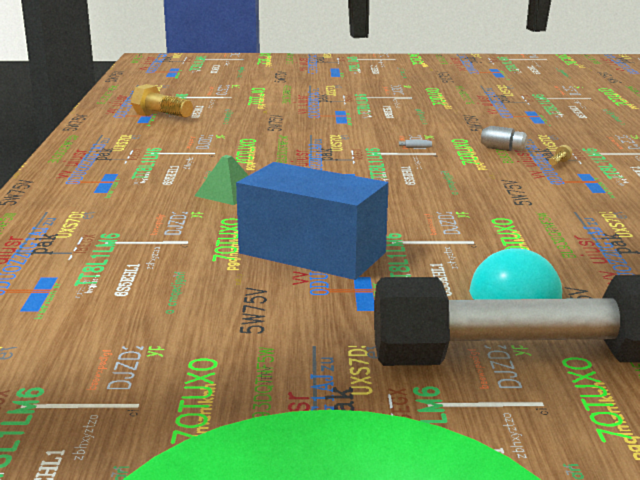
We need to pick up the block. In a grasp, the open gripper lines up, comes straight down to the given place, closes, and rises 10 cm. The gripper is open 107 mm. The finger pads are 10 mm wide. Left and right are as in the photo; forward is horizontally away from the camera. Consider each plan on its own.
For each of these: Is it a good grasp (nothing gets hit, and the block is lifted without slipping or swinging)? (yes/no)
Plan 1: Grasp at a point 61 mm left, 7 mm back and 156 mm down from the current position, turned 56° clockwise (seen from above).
no
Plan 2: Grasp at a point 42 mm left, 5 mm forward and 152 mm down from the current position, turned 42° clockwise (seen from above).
no
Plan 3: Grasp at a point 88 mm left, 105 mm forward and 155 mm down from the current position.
no
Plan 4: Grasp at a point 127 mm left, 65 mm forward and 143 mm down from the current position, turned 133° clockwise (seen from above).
yes
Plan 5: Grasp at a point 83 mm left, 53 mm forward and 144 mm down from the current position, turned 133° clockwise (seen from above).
yes
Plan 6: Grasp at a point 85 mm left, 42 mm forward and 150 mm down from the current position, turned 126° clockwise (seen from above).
yes
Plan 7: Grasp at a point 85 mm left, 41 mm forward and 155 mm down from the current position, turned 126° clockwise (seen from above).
yes
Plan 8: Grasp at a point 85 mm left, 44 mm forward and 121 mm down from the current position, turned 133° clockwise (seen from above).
yes
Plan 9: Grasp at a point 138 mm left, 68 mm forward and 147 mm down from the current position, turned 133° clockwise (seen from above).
no
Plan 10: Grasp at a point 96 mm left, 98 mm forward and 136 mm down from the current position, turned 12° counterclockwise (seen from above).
no
